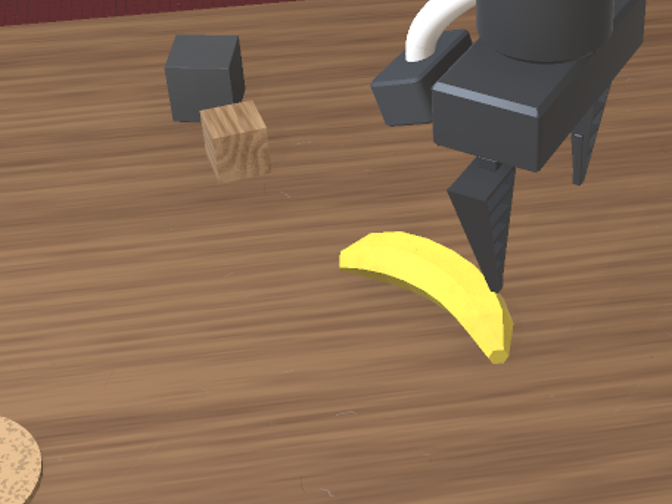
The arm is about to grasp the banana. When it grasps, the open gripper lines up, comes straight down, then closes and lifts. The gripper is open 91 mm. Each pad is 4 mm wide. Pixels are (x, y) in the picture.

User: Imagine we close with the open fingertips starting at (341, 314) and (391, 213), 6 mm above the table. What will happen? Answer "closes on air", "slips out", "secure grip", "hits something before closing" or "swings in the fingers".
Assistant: secure grip
